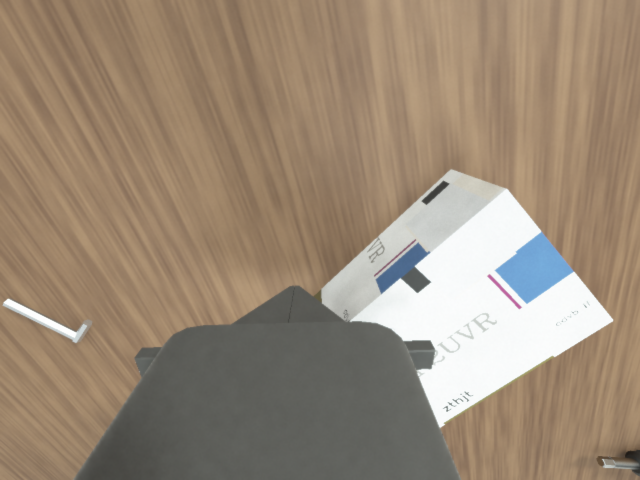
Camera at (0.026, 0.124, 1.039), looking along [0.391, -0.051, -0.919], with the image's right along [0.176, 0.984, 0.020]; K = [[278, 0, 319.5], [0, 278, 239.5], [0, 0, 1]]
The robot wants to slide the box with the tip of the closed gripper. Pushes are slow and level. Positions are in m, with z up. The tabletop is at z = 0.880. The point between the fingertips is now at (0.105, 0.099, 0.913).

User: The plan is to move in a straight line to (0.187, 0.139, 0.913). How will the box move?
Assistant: It slides, and turns counterclockwise by about 40° (seen from above).
